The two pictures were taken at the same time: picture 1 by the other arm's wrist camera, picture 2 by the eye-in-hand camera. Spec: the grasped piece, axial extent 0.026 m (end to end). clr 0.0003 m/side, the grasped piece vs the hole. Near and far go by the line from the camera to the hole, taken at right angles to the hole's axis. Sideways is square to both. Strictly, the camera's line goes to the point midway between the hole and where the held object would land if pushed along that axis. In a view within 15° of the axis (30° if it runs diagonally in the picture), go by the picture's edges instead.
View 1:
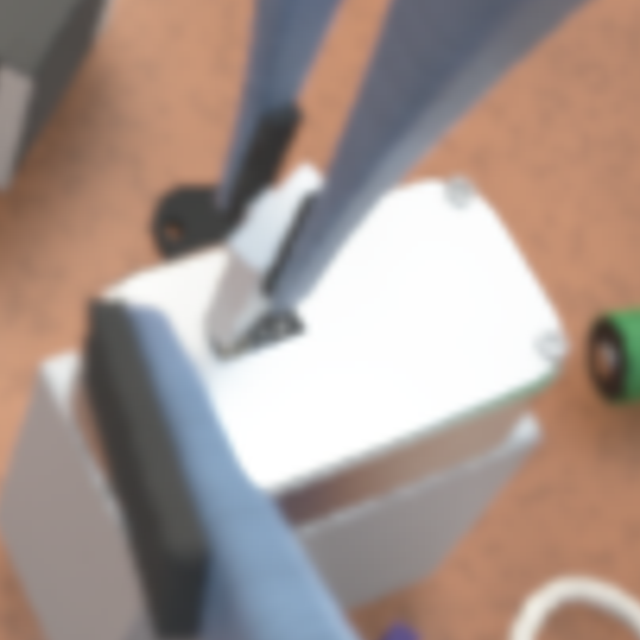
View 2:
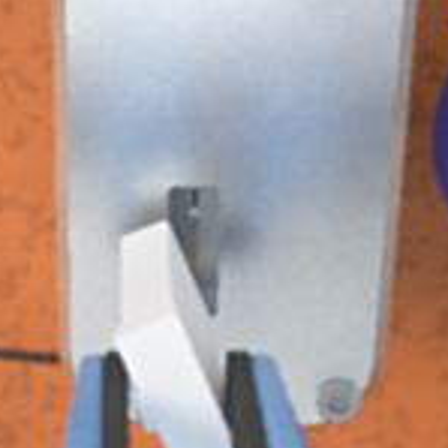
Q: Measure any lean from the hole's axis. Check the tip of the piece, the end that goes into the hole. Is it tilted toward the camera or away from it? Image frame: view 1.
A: Away from it
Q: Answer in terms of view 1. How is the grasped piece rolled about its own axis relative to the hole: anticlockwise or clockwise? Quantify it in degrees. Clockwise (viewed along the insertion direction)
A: Anticlockwise, 23°
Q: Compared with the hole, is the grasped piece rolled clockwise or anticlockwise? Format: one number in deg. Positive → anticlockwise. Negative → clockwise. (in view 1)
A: +23
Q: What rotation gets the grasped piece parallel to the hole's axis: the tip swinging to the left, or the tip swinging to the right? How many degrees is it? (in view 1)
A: 0°
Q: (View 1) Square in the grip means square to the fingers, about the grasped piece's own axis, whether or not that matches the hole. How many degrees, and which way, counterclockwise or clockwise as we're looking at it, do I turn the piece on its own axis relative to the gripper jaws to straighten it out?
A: 23 degrees clockwise
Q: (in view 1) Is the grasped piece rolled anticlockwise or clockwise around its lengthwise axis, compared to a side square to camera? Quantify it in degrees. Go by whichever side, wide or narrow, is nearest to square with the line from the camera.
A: Clockwise, 19°
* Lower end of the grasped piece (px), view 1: (245, 304)
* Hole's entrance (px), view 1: (257, 332)
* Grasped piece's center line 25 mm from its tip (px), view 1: (282, 222)
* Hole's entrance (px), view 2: (193, 252)
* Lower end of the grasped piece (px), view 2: (169, 285)
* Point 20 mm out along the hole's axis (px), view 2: (190, 314)
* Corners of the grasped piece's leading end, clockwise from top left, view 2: (120, 237), (167, 219), (216, 332), (171, 349)
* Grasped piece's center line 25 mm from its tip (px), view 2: (178, 395)
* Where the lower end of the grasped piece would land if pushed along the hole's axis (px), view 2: (170, 270)
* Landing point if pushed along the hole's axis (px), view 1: (236, 322)
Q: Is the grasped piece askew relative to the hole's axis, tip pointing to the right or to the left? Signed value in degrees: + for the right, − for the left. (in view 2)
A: -4
